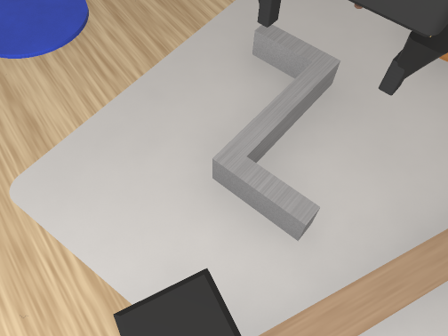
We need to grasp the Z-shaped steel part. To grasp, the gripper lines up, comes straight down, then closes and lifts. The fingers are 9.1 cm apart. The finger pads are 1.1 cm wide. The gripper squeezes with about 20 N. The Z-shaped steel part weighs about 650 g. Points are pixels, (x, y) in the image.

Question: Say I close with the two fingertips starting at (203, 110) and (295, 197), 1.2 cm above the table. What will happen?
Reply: A finger hits the Z-shaped steel part on the way in.
